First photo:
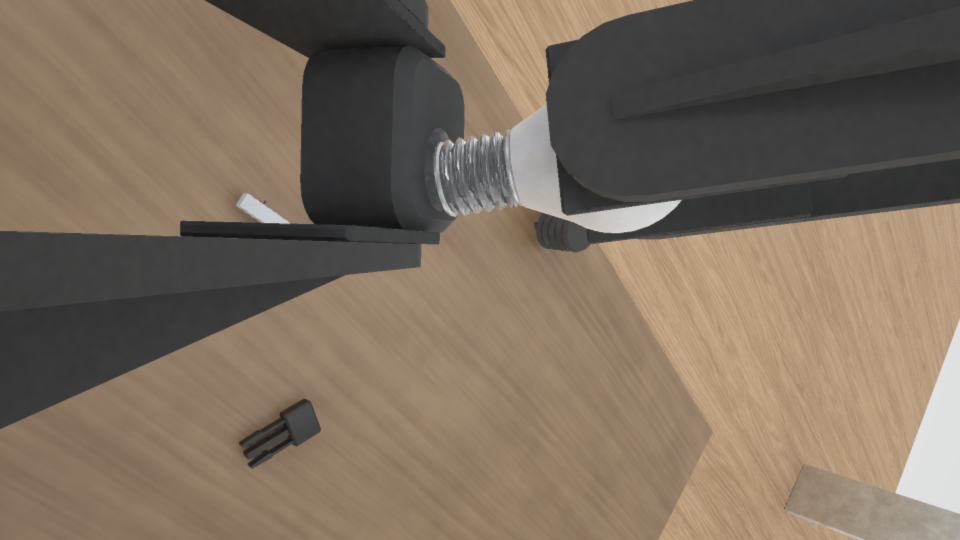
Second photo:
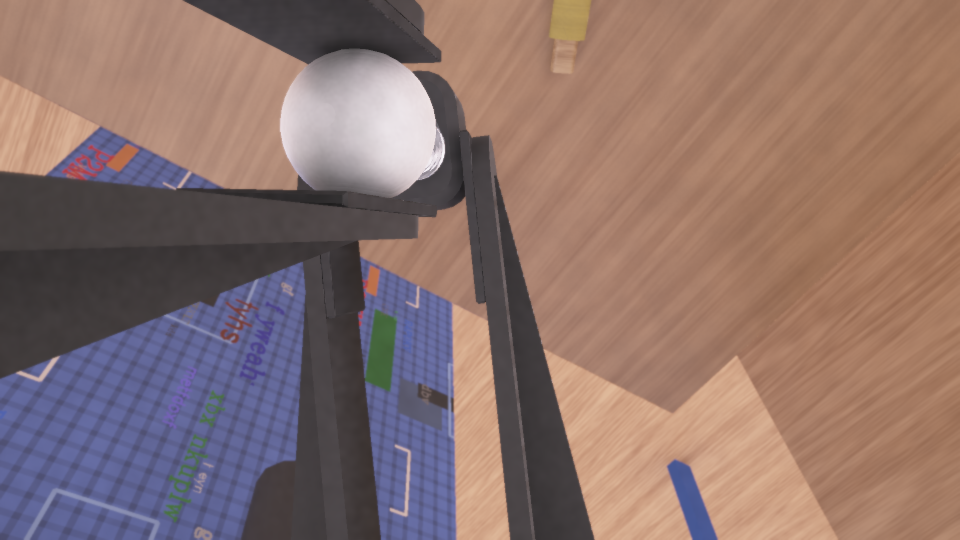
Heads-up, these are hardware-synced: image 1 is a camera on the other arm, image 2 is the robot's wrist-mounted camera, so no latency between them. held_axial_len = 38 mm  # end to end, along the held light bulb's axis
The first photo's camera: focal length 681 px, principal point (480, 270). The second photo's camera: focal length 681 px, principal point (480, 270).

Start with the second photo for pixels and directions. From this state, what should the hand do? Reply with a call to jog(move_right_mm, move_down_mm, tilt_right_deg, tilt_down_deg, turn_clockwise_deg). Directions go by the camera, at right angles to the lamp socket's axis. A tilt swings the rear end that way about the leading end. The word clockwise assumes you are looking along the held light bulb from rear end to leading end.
jog(-2.2, -2.4, 9, 1, 0)
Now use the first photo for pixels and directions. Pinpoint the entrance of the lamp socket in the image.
(440, 169)
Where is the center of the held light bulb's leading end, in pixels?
(445, 179)
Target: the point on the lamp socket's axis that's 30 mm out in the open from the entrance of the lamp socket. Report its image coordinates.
(631, 169)
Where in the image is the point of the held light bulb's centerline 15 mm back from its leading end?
(539, 164)
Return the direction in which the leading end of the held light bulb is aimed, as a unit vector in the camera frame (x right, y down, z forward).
[-0.96, 0.12, 0.27]
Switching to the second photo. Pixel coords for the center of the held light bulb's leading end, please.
(416, 150)
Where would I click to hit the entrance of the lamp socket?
(407, 138)
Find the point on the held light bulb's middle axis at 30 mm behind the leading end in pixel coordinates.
(348, 124)
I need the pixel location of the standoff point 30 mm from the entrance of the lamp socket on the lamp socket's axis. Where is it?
(369, 112)
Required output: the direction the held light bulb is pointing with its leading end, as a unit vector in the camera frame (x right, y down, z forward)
[0.25, -0.04, 0.97]
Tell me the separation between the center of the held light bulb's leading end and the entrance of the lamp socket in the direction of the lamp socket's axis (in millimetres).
1.9 mm
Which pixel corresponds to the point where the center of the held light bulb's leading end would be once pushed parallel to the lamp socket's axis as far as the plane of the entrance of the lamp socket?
(418, 151)
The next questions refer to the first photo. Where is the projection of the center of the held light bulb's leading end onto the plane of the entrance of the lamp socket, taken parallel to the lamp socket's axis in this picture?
(433, 179)
